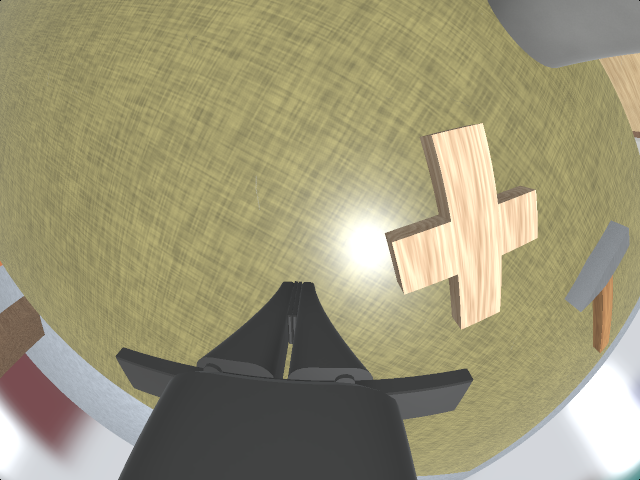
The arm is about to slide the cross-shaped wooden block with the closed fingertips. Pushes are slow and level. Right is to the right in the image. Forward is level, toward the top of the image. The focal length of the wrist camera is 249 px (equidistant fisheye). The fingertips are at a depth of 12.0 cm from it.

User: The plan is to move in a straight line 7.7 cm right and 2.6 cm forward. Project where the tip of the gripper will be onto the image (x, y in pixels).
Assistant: [453, 245]

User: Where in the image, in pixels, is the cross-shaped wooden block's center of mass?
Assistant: [472, 235]

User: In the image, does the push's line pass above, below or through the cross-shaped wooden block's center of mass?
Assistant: Through it

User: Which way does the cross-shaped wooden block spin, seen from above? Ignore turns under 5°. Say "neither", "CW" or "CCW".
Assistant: neither
